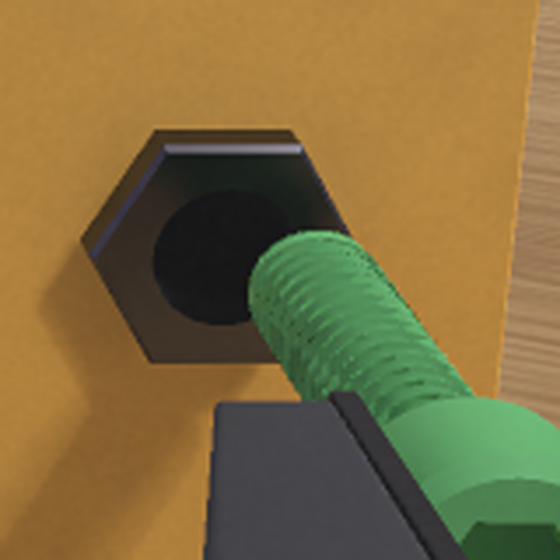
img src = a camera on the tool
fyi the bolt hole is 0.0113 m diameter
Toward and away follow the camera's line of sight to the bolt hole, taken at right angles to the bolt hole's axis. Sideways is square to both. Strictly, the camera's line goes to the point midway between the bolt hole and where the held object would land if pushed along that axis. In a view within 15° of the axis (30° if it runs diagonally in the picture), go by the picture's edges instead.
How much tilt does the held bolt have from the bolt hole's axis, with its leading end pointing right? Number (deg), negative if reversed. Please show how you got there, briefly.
Leading end at [312, 288]
30 mm back along its center line: [474, 531]
If it were straight, that would be at [480, 531]
The difference has a component of 4.9 px left
At about 16.82 px/mm, that's 4.9 / 16.82 = 0.3 mm
Its tail end leans asin(0.3 / 30) = 1° that way, so its leading end points right
=> 1

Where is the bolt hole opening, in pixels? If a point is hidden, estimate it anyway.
[226, 258]

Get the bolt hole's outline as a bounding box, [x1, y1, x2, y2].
[152, 190, 300, 325]

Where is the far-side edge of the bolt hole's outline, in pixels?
[263, 314]

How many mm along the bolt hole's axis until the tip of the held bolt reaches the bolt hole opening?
5.2 mm

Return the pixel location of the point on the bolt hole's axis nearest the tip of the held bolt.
[247, 291]

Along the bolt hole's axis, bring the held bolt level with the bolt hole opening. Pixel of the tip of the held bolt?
[289, 255]

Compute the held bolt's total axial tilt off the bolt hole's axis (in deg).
1°
